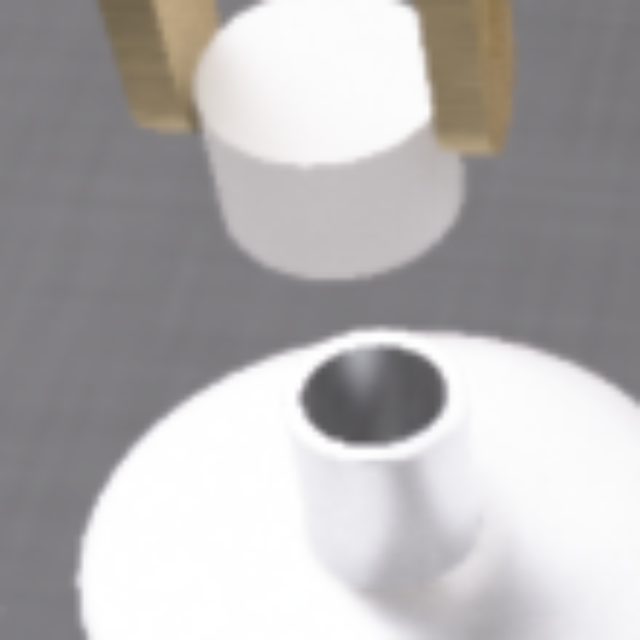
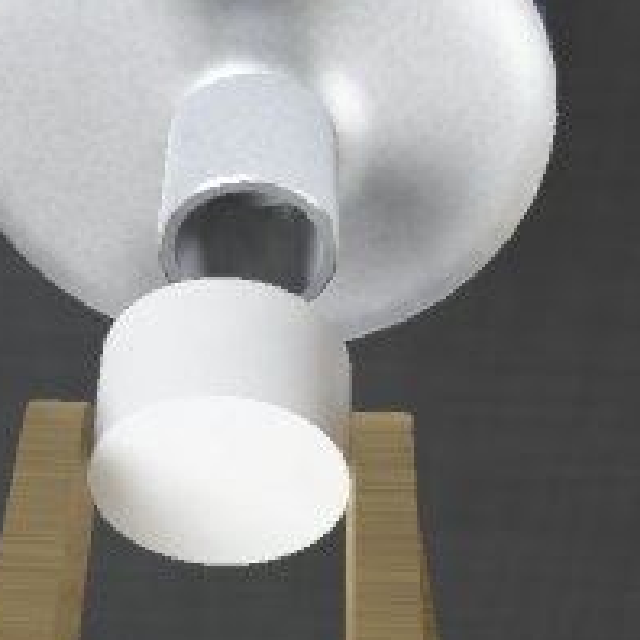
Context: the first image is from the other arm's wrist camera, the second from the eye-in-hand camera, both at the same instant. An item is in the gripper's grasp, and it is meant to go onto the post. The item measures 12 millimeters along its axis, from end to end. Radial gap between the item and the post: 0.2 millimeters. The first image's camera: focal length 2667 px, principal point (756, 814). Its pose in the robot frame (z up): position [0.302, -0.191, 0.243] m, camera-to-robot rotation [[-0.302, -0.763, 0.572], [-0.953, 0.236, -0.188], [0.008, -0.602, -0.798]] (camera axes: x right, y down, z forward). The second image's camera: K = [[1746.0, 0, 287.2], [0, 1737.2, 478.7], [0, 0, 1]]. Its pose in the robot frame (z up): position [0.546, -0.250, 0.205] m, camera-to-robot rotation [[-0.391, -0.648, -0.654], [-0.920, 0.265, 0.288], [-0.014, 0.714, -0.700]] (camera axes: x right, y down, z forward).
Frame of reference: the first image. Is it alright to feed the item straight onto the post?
Not yet. Tilt the item's rear end 4° further from the camera, pivoting on its leading end. Shift the item 3.5 mm nearer to the camera. Then slide it straight on.
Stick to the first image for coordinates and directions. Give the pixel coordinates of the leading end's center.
(343, 194)
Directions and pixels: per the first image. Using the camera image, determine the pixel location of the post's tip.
(374, 394)
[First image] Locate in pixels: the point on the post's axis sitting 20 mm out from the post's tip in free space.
(346, 203)
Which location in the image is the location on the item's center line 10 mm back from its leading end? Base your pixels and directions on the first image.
(324, 95)
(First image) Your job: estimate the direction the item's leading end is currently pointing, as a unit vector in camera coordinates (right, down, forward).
[0.01, 0.55, 0.84]
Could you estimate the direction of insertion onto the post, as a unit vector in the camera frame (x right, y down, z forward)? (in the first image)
[-0.01, 0.60, 0.80]
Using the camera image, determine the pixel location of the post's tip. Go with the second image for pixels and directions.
(248, 252)
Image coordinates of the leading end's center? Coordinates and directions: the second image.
(226, 365)
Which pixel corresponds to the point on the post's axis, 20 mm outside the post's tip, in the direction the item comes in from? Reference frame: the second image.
(240, 415)
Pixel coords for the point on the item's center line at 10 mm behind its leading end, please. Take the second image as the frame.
(220, 464)
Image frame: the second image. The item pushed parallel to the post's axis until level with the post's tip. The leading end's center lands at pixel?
(234, 220)
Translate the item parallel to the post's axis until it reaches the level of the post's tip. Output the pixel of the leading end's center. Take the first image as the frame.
(368, 365)
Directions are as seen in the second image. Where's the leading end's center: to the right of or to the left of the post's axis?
Left
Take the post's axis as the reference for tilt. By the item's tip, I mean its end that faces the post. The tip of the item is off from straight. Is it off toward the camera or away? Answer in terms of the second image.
toward
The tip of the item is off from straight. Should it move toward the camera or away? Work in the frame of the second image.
away
